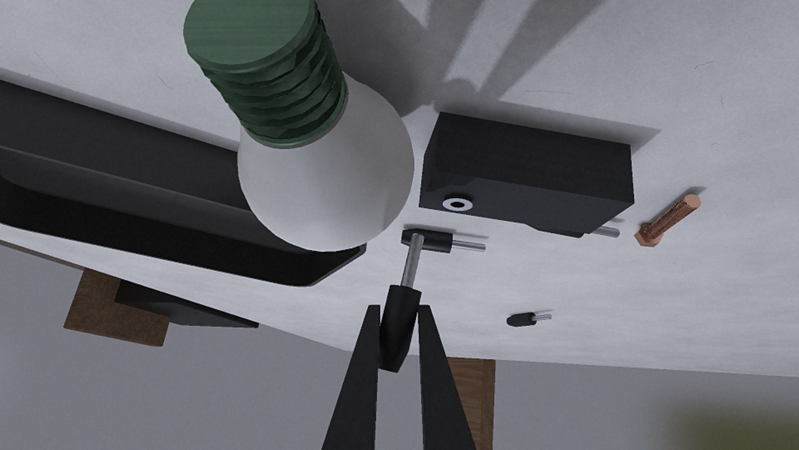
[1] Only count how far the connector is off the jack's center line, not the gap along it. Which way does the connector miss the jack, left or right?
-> left
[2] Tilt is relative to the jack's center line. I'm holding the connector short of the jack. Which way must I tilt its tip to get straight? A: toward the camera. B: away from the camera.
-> B
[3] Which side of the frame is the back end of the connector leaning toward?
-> Left
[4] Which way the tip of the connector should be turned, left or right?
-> It should be turned to the left.
